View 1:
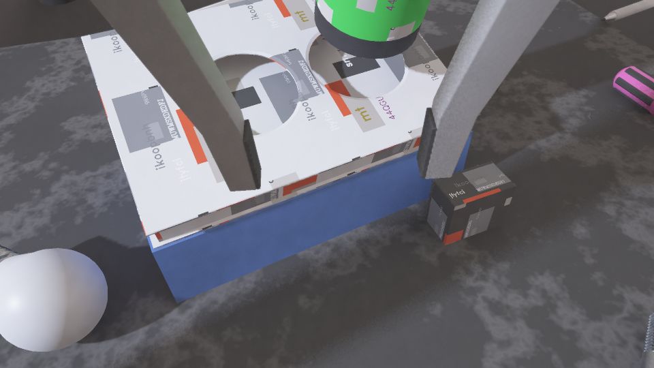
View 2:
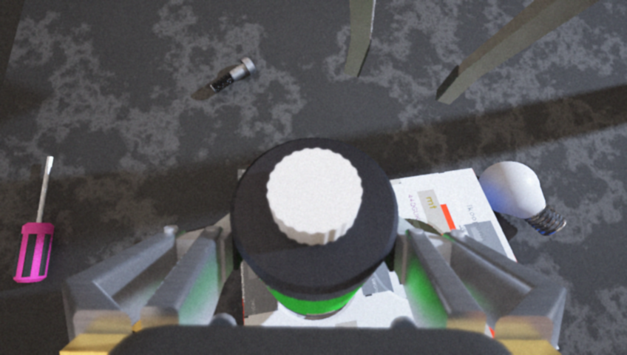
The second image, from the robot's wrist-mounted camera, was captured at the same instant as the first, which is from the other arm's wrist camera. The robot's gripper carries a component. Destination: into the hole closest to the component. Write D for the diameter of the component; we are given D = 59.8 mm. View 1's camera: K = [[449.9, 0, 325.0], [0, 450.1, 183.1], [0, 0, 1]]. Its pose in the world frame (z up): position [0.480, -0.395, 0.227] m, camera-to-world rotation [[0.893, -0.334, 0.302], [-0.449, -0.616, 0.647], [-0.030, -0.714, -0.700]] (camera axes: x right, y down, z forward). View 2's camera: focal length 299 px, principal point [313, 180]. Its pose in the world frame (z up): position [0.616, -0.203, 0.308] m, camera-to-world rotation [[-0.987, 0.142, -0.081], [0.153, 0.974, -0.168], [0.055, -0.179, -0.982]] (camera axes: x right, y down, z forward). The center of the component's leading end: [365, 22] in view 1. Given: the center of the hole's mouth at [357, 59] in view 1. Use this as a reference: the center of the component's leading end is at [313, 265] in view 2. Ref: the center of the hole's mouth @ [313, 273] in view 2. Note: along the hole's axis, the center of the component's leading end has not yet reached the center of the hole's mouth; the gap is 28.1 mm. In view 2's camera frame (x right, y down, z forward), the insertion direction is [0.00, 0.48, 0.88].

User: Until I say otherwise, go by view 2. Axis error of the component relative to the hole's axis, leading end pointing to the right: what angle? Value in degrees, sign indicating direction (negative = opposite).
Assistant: 0
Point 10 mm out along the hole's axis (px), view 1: [360, 47]
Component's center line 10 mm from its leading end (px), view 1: [369, 8]
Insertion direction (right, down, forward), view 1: [-0.11, 0.48, 0.87]
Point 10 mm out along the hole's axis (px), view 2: [313, 270]
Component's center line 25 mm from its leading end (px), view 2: [313, 255]
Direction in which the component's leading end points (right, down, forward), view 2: [0.00, 0.48, 0.88]
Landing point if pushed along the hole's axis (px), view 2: [313, 274]
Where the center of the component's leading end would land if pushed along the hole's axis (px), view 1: [357, 58]
